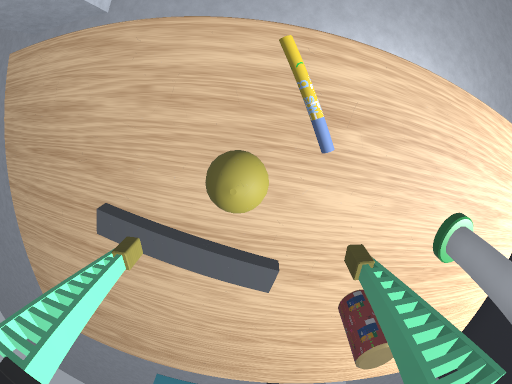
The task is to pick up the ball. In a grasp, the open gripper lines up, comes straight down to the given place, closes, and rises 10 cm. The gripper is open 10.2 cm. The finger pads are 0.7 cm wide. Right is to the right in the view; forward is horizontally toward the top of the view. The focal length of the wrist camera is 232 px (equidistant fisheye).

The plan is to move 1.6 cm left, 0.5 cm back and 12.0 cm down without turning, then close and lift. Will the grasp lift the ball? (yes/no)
no

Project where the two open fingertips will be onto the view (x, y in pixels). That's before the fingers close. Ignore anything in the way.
[185, 186] and [289, 188]

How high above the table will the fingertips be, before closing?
6.1 cm

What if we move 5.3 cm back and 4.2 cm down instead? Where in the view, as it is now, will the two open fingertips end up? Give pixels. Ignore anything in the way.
[181, 275] and [316, 280]
